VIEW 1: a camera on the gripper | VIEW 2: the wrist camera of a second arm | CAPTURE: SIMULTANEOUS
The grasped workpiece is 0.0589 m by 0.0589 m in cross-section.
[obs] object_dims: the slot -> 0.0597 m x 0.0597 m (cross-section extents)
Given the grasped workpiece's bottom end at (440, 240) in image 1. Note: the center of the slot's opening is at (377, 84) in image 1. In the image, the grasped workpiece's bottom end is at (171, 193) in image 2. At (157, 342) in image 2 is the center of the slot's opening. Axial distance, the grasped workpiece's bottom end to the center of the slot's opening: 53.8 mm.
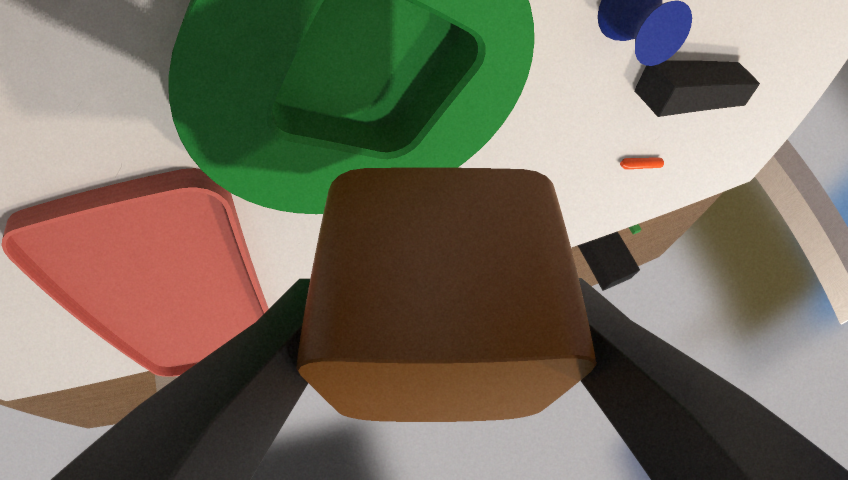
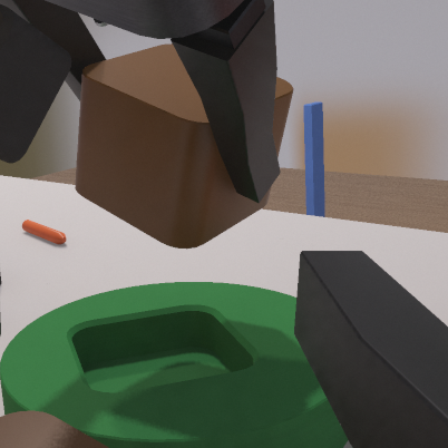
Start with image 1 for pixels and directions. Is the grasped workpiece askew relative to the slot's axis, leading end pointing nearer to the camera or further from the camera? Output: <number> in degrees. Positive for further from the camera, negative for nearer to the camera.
12

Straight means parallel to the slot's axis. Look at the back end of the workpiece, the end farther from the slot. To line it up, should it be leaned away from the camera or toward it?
Away

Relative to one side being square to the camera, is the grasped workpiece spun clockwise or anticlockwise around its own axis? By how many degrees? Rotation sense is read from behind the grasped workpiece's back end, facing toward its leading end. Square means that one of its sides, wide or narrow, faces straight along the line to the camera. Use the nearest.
clockwise, 3°

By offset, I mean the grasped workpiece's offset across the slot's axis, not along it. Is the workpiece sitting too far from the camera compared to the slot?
Yes

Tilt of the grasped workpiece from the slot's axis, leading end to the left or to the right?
right

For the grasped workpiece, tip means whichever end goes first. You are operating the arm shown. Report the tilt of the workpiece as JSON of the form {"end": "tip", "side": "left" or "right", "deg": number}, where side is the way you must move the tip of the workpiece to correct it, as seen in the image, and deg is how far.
{"end": "tip", "side": "left", "deg": 17}

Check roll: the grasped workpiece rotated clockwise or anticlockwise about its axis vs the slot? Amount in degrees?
anticlockwise, 35°

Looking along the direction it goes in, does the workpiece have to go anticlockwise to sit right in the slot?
No
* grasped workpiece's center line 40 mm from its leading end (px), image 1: (443, 374)
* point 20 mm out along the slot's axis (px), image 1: (394, 120)
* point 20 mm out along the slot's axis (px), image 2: (153, 292)
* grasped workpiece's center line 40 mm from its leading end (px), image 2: (186, 96)
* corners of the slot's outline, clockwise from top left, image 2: (67, 325), (205, 303), (263, 363), (93, 394)
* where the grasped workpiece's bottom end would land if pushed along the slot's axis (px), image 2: (180, 324)
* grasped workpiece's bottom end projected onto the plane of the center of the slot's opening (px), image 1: (389, 121)
